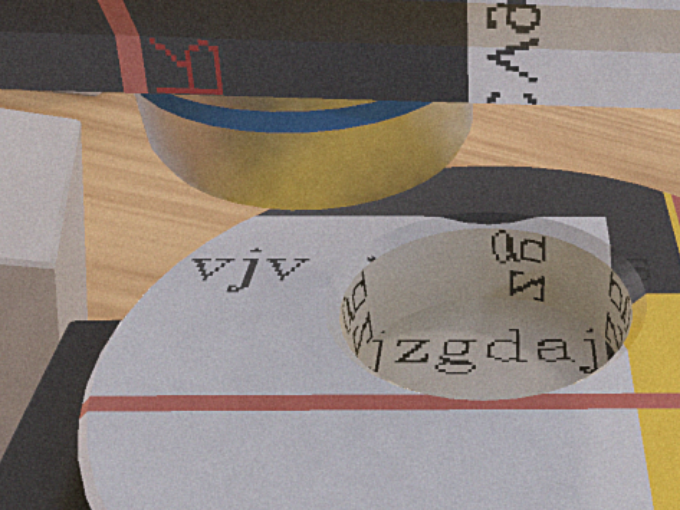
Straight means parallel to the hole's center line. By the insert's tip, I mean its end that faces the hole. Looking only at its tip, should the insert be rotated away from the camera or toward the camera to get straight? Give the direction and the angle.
Toward the camera, 3°
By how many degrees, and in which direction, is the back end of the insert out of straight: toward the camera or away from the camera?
3°, toward the camera
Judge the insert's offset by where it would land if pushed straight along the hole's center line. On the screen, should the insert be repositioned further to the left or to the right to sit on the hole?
It should be repositioned further to the right.
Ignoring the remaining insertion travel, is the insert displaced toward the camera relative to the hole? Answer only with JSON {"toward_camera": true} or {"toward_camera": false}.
{"toward_camera": false}
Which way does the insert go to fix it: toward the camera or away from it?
Toward the camera, 4.7 mm.
